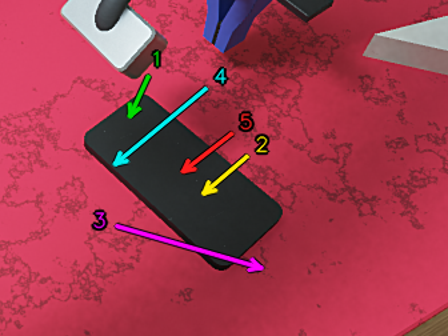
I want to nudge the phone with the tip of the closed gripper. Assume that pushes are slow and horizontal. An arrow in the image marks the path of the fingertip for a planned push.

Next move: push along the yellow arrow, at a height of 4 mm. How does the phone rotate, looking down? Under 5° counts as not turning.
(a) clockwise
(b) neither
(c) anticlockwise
a
